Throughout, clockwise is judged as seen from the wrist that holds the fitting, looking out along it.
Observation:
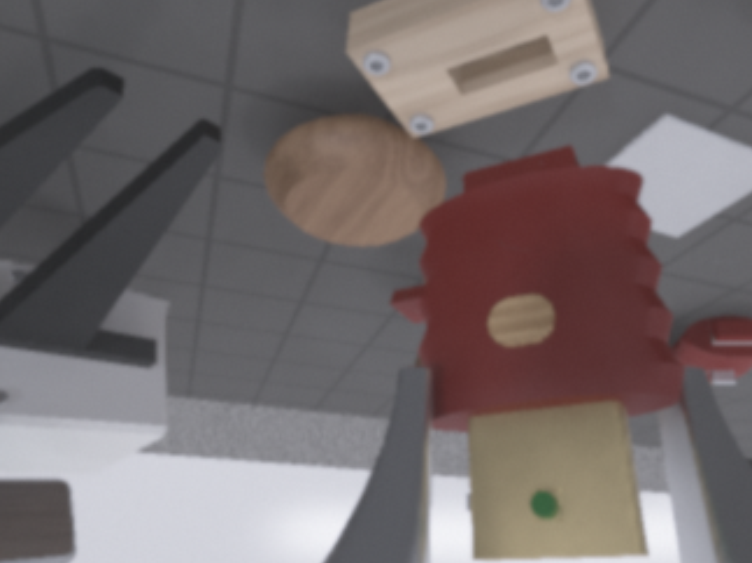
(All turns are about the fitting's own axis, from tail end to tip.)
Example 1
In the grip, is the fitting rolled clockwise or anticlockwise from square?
anticlockwise
